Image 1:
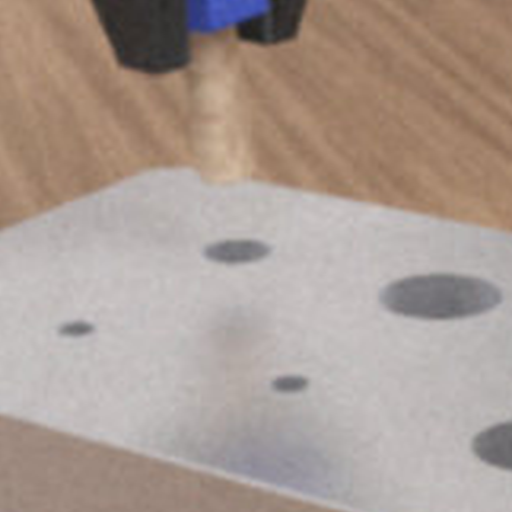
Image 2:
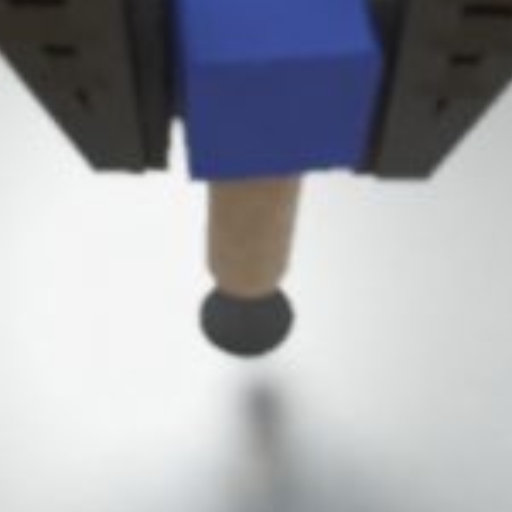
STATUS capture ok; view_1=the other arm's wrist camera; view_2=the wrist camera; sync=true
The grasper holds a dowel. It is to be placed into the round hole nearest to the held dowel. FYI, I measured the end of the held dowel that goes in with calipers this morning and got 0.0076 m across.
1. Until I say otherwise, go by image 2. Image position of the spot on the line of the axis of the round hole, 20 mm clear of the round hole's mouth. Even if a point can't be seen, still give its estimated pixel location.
(246, 179)
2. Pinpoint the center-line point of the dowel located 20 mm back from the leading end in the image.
(260, 119)
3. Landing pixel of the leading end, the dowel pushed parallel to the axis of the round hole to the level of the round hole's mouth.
(246, 324)
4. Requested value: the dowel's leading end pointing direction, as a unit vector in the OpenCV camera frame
[-0.07, 0.55, 0.83]
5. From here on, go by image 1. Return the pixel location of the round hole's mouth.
(237, 251)
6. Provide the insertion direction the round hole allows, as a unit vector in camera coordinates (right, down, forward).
[0.00, 0.91, 0.41]
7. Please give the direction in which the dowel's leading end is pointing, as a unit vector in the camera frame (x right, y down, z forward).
[0.09, 0.92, 0.39]
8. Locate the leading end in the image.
(228, 177)
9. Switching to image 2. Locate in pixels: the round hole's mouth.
(246, 315)
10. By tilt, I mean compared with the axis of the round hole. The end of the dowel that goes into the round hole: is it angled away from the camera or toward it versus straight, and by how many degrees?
Away from the camera, 5°
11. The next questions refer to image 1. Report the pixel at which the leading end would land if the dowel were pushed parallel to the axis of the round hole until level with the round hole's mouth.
(232, 249)
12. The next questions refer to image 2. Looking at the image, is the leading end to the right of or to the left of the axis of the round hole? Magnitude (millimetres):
0.1 mm right
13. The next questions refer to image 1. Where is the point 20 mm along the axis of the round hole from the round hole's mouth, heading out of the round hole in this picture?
(229, 105)
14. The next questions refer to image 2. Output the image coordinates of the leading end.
(247, 261)
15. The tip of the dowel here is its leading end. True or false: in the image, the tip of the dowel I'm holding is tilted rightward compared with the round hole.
False
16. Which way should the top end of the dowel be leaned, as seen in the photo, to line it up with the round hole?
Left
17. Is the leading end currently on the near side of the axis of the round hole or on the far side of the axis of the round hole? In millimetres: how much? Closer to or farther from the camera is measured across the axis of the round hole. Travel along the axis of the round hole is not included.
1.0 mm to the near side
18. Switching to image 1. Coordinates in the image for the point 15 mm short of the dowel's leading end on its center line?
(211, 65)
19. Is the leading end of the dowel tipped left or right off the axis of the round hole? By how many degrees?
5° right
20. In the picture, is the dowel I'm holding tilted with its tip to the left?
No
